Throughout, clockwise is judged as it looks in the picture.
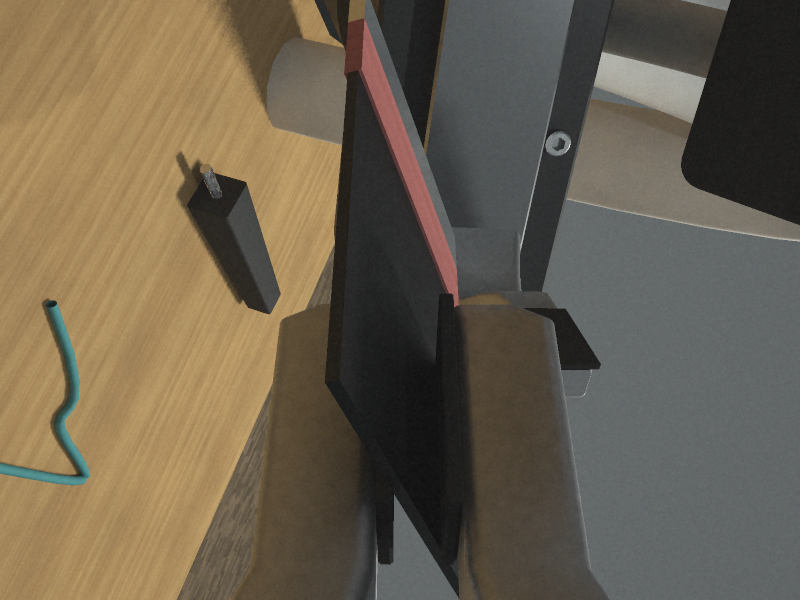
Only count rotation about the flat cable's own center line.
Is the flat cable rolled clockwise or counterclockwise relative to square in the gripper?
counterclockwise
